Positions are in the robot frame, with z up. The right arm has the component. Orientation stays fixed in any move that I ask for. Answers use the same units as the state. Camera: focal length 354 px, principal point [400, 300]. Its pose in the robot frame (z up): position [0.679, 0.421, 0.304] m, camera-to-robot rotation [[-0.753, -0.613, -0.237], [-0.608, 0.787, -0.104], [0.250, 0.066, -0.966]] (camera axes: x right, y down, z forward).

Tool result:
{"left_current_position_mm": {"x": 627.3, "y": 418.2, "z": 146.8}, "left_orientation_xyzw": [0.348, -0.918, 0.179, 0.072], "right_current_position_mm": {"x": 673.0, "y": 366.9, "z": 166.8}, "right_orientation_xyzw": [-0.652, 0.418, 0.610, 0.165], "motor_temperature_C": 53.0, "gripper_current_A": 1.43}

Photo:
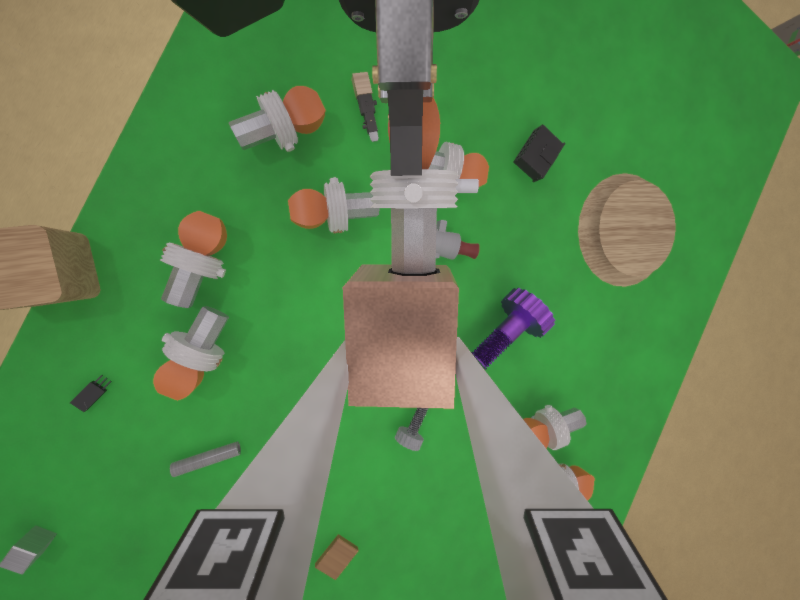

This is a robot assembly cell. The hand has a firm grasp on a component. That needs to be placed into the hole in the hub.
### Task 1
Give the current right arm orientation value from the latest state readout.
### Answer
[-0.652, 0.418, 0.610, 0.165]

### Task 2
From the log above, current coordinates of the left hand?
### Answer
{"x": 627.3, "y": 418.2, "z": 146.8}
